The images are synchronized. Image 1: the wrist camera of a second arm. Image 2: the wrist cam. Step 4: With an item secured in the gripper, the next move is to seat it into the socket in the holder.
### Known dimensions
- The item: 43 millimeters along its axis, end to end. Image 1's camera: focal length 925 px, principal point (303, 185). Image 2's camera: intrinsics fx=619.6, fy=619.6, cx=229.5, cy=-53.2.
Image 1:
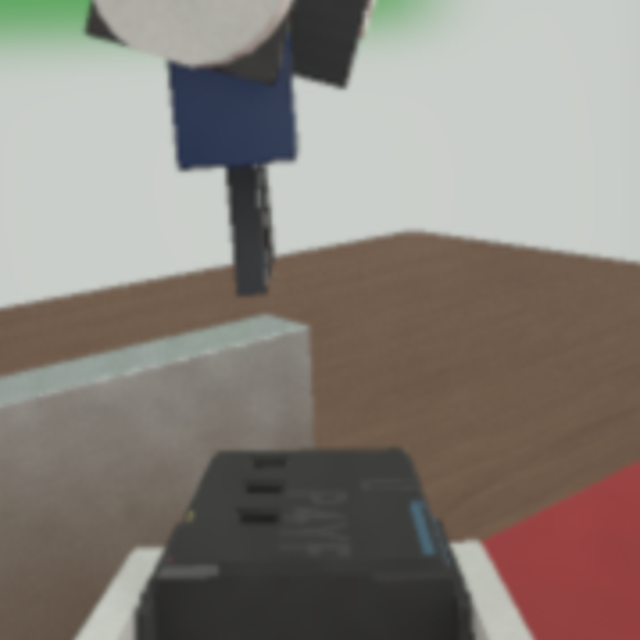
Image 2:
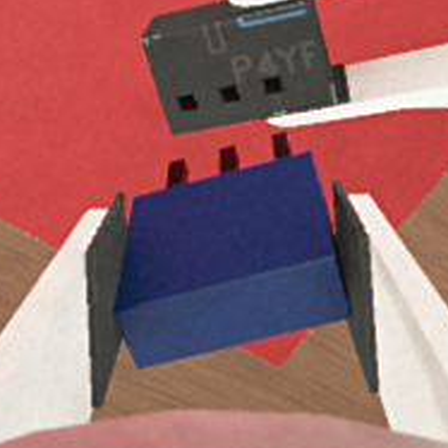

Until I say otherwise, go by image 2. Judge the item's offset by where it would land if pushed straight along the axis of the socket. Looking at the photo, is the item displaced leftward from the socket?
No
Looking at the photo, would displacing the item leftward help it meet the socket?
Yes
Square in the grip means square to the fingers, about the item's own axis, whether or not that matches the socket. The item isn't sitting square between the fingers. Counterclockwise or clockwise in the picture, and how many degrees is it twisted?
Counterclockwise, 13.4°
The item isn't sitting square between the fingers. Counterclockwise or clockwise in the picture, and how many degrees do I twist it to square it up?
Clockwise, 13.4°
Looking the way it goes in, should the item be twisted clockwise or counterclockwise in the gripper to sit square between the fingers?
It should be twisted clockwise in the gripper.
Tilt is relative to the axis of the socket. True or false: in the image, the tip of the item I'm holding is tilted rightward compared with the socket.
False
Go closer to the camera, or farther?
Farther.
